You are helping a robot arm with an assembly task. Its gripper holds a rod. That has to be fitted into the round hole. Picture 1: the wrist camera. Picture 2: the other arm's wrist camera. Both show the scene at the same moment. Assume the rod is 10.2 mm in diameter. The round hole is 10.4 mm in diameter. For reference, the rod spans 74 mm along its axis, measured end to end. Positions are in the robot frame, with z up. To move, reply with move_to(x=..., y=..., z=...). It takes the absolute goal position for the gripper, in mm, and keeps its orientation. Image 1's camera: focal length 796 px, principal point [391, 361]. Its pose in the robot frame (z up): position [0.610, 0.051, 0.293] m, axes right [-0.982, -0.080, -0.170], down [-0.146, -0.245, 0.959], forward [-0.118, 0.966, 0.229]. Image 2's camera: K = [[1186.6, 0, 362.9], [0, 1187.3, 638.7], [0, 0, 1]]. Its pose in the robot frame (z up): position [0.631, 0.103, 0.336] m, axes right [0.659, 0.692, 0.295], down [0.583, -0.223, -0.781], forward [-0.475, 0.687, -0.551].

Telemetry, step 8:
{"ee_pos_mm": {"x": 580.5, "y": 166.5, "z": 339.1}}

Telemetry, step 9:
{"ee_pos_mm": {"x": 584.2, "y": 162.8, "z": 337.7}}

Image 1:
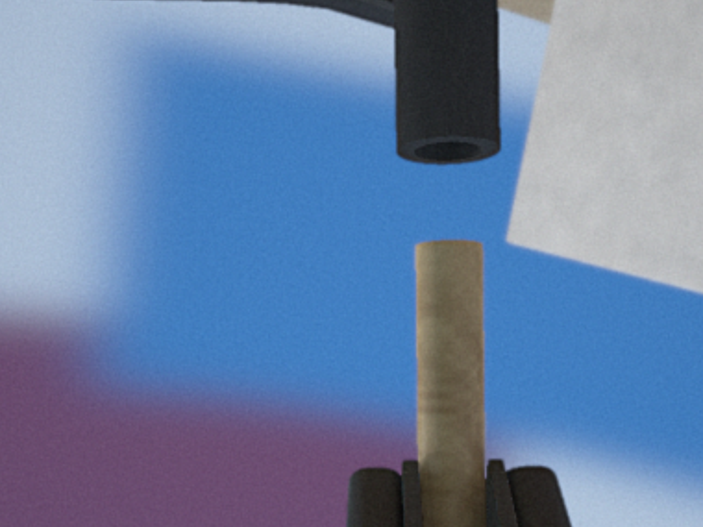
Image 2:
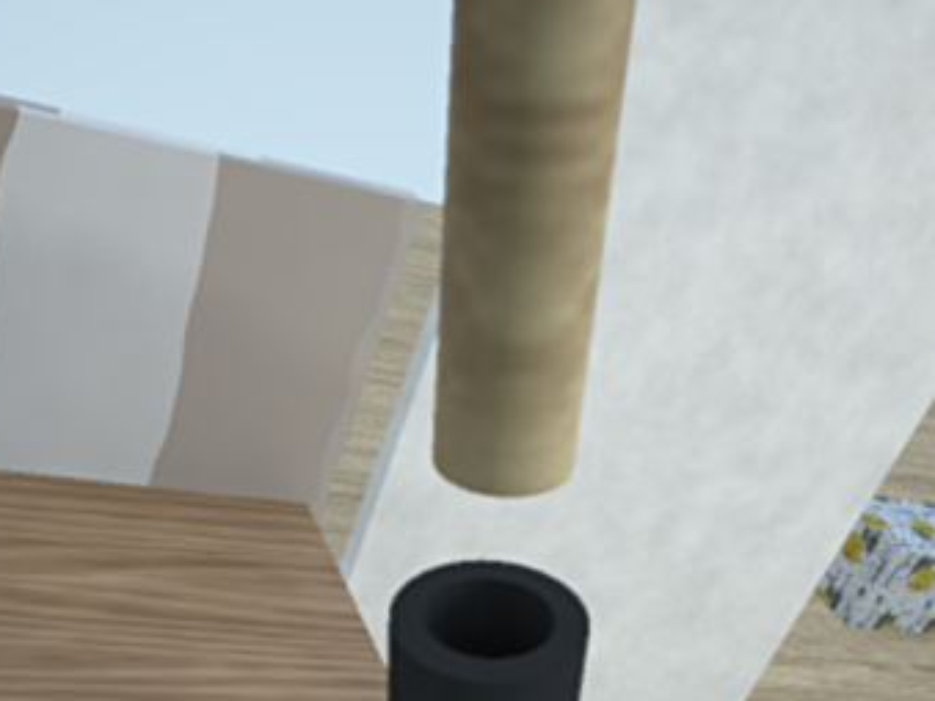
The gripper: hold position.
move_to(x=584.2, y=162.8, z=337.7)
